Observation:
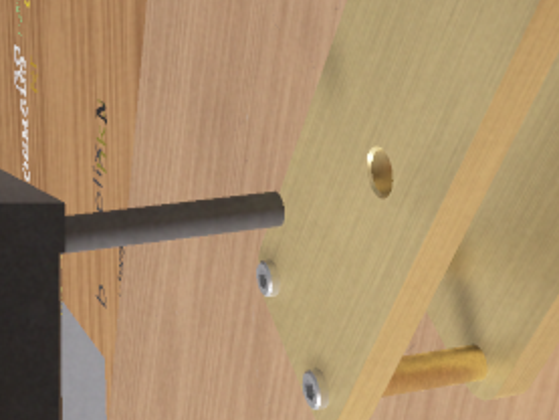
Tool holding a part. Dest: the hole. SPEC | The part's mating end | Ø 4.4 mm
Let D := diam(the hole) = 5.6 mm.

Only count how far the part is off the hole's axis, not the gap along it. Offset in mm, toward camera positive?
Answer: -7 mm
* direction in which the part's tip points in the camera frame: [0.96, -0.06, 0.28]
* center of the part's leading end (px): (277, 208)
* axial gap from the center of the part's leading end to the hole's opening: 11 mm
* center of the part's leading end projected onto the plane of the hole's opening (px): (355, 199)
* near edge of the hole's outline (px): (390, 171)
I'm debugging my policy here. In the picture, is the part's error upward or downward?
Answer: Downward
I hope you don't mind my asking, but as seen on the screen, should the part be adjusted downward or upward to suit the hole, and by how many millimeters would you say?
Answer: Upward, 3 mm
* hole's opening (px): (379, 172)
